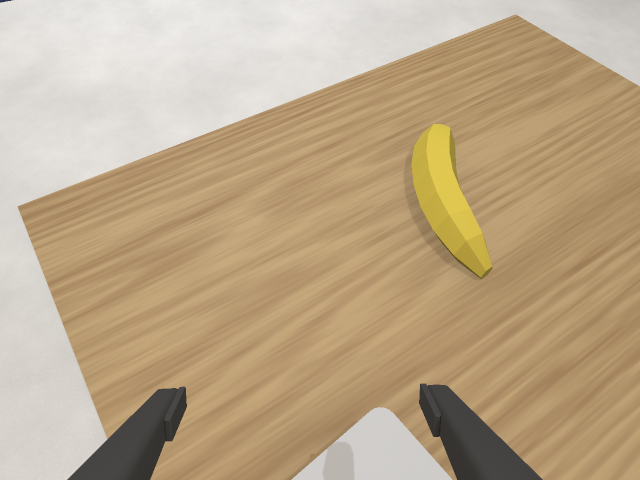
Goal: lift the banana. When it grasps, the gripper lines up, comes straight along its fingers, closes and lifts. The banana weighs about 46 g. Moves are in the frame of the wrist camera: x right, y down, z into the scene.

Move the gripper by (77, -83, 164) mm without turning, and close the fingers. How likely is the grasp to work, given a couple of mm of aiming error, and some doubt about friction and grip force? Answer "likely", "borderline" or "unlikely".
borderline
